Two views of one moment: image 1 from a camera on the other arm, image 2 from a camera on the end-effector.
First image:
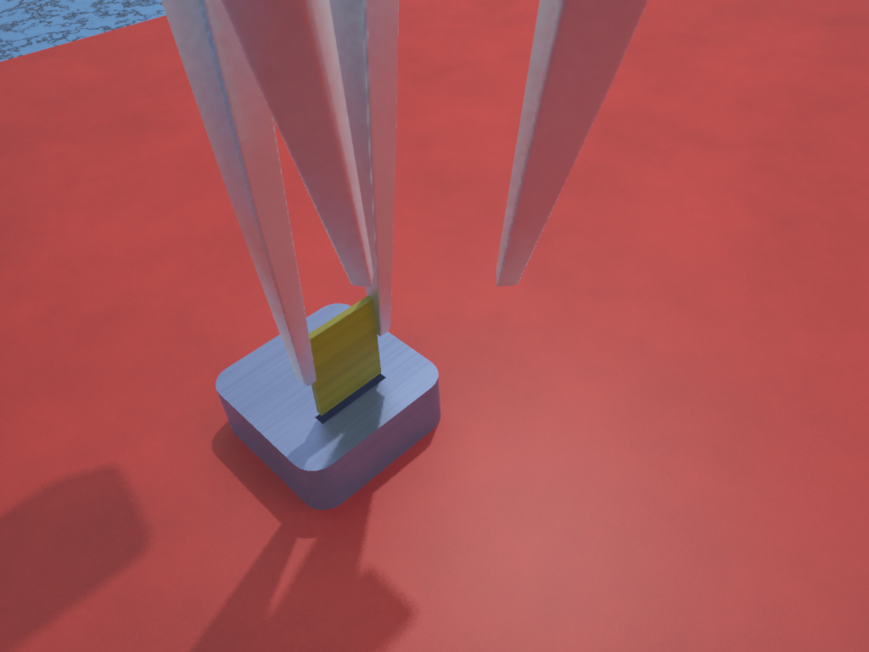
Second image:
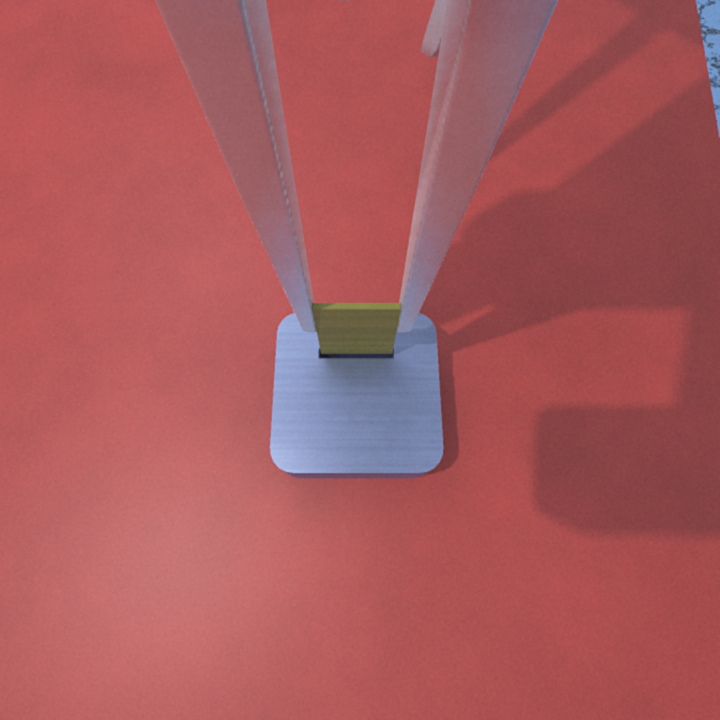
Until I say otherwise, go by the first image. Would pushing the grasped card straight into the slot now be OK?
Yes. It's lined up and straight, so slide it straight in.
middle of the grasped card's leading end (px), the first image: (350, 392)
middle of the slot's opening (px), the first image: (351, 397)
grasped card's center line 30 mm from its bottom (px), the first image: (338, 322)
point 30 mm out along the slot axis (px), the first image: (337, 327)
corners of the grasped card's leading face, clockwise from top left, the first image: (317, 412), (376, 369), (381, 372), (321, 416)
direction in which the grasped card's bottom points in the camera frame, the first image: [0.02, 0.71, 0.70]
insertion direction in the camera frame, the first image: [0.05, 0.73, 0.69]
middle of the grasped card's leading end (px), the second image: (356, 350)
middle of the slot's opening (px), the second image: (356, 353)
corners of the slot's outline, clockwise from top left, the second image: (318, 348), (393, 348), (394, 358), (318, 358)
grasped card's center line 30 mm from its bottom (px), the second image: (356, 309)
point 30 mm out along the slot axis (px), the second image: (356, 316)
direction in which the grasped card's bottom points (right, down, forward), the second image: [0.00, 0.37, 0.93]
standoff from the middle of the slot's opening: 0.25 cm
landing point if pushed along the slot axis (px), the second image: (356, 353)
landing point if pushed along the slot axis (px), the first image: (351, 397)
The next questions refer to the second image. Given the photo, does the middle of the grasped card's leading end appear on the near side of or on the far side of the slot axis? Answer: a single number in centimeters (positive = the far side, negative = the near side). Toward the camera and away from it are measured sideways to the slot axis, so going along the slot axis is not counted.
0.00
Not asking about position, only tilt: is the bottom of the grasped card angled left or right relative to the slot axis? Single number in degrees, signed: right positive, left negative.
0.1
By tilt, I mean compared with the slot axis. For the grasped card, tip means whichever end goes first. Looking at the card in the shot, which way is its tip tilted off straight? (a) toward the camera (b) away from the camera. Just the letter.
a
